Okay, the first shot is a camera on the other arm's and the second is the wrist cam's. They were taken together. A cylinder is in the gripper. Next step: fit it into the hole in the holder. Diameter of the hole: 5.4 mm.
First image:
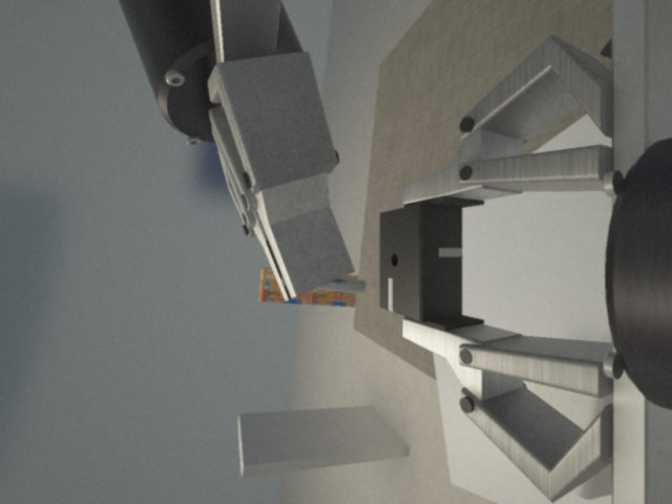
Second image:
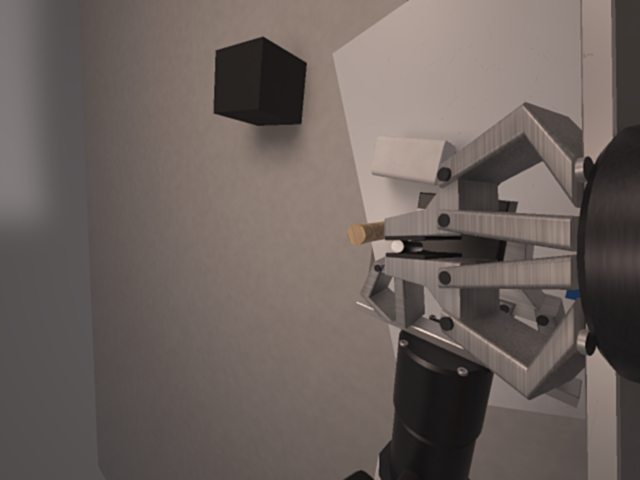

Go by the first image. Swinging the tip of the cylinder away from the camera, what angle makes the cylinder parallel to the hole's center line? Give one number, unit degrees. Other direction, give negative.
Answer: +7.7
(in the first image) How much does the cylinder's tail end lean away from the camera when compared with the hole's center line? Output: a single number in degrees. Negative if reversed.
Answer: +7.7
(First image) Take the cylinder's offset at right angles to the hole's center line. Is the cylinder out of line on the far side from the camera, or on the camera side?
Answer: On the camera side, 11 mm.
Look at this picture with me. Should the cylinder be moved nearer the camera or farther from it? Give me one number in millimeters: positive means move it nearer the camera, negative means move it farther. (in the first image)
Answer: -11 mm
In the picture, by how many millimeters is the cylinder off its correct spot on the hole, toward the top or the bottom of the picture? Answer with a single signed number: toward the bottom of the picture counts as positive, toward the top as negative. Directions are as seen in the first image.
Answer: +10 mm
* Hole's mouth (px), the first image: x=394, y=260
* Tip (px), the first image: x=363, y=287
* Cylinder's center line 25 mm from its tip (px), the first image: x=293, y=279
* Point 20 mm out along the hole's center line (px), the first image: x=350, y=260
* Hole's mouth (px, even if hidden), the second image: x=455, y=223
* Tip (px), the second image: x=417, y=246
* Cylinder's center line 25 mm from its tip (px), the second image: x=400, y=246
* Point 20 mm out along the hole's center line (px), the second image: x=440, y=225
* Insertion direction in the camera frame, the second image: [0.69, -0.09, 0.72]
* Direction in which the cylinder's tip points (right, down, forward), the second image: [0.56, 0.03, 0.83]
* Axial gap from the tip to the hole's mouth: 20 mm
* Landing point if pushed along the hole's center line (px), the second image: x=434, y=242
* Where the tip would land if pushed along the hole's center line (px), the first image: x=411, y=284
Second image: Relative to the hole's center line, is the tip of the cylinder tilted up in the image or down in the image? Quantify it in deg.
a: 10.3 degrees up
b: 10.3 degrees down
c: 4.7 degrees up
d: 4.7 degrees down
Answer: d
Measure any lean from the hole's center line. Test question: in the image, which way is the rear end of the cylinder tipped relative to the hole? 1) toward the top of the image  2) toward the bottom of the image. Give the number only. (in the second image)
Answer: 1
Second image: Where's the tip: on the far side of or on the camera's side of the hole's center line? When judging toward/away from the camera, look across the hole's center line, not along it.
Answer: Far side
